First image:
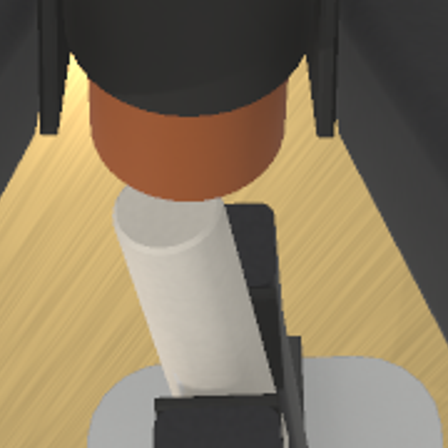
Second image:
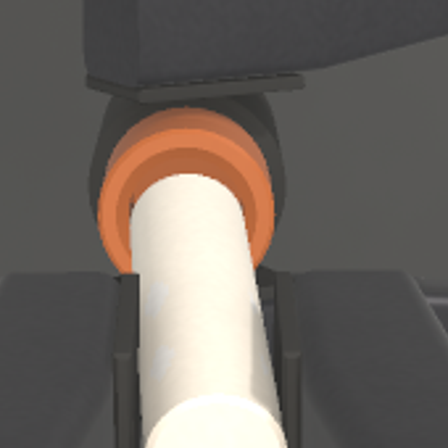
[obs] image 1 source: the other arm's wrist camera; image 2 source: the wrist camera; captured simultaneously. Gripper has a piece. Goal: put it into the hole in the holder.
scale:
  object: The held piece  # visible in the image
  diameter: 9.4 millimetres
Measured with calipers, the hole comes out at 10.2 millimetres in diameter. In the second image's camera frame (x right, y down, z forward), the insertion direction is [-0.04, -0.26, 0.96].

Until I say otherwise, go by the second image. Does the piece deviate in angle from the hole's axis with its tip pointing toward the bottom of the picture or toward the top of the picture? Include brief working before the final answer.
Tip at [186, 225]
30 mm back along its center line: [208, 393]
If it were straight, that would be at [183, 318]
The difference has a component of 77.2 px toward the bottom of the picture
At about 13.91 px/mm, that's 77.2 / 13.91 = 5.5 mm
Its rear end leans asin(5.5 / 30) = 11° that way, so its tip points toward the top of the picture
Final answer: up

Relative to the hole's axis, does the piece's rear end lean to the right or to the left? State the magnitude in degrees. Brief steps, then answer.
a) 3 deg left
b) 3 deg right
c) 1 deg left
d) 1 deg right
Tip at [186, 225]
30 mm back along its center line: [208, 393]
If it were straight, that would be at [183, 318]
The difference has a component of 23.2 px to the right
At about 14.48 px/mm, that's 23.2 / 14.48 = 1.6 mm
Its rear end leans asin(1.6 / 30) = 3° that way, so its tip points to the left
Final answer: b

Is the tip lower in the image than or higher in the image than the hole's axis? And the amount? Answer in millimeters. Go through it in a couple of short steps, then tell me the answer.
Tip at [186, 225], hole at [186, 216]
Gap along the axis ≈ 11.3 mm
Pushed straight in, it lands at [187, 197]
Its miss has a component of 19.4 px toward the top of the picture
Scale that way ≈ 11.19 px/mm
Offset = 19.4 / 11.19 = 1.7 mm
Final answer: higher, 1.7 mm
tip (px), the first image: [166, 205]
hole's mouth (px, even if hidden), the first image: [187, 123]
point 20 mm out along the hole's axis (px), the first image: [186, 261]
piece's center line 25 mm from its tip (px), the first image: [216, 368]
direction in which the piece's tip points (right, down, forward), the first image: [-0.17, -0.69, -0.71]
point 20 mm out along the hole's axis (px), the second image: [184, 270]
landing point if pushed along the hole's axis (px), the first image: [165, 125]

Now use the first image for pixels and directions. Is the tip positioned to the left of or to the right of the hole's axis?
left

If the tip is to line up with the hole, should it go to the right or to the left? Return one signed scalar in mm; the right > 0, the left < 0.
1.7
